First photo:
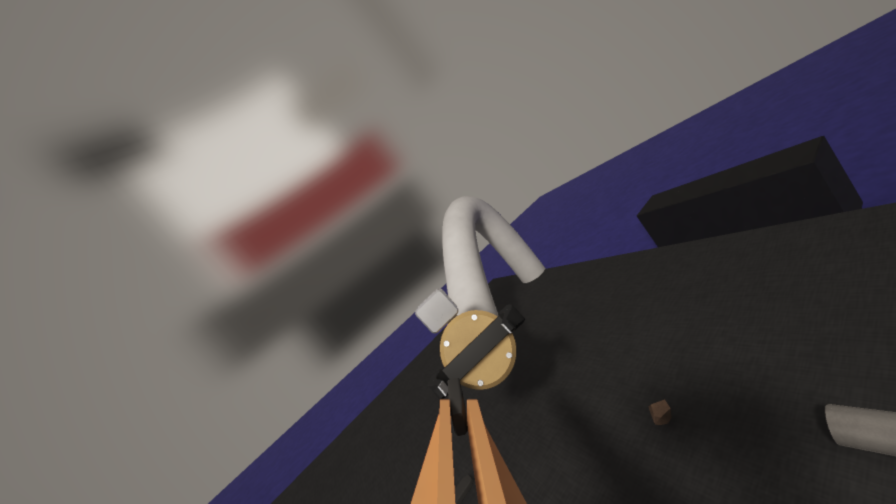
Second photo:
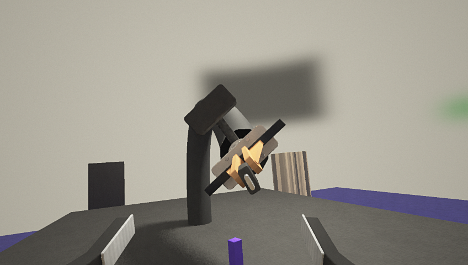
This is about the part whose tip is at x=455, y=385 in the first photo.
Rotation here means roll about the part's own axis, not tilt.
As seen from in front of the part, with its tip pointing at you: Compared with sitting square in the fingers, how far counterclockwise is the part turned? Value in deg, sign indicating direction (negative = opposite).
-12
